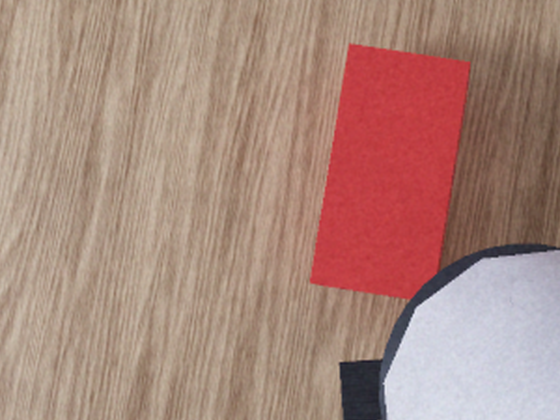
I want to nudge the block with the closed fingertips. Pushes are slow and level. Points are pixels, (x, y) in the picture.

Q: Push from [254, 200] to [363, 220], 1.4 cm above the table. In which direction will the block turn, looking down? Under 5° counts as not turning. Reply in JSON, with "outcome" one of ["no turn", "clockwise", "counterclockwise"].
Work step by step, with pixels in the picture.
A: In the picture, it goes mostly right.
The center of mass is at [393, 177].
The push's line passes below the center of mass.
Pushing right, below the center of mass, turns it counterclockwise.
Answer: {"outcome": "counterclockwise"}
